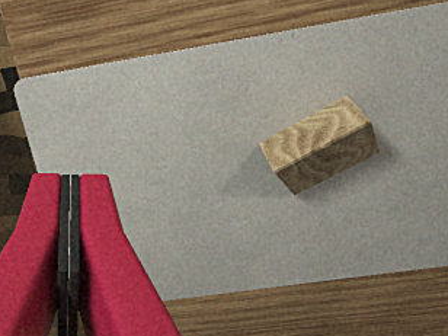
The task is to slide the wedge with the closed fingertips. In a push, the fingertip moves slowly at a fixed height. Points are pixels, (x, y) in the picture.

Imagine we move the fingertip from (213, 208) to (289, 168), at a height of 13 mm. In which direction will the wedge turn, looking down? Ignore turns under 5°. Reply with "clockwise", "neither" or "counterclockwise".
neither
